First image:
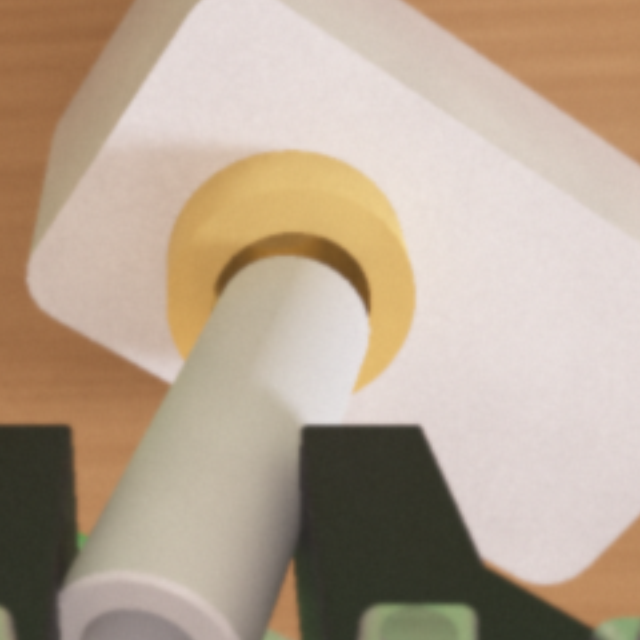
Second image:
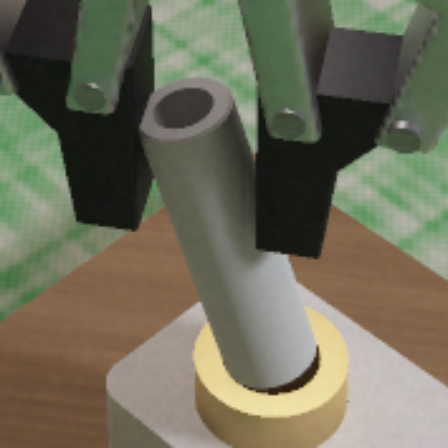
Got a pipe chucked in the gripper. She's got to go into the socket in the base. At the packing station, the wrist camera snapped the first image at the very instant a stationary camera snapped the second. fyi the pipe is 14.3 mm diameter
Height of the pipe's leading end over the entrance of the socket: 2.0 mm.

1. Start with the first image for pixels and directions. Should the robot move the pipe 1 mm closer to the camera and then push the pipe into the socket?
Not yet. Tilt the pipe's tail end 15 deg right and 3 deg farther from the camera, pivoting on its leading end. Then make that move, and push it straight in.
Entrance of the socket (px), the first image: (290, 305)
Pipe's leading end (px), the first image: (292, 326)
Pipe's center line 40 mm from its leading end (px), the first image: (175, 585)
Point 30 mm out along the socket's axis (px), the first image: (313, 489)
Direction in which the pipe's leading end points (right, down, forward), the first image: [0.26, -0.54, 0.80]
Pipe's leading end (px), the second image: (270, 352)
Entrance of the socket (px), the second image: (271, 356)
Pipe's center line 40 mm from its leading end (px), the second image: (199, 153)
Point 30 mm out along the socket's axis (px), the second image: (273, 213)
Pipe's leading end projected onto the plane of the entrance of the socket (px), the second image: (270, 361)
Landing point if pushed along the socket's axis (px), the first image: (290, 316)
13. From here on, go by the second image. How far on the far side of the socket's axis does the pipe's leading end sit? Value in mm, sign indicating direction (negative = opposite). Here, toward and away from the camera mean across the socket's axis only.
-1
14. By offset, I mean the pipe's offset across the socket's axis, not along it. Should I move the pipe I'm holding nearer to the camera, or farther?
I should move it farther.
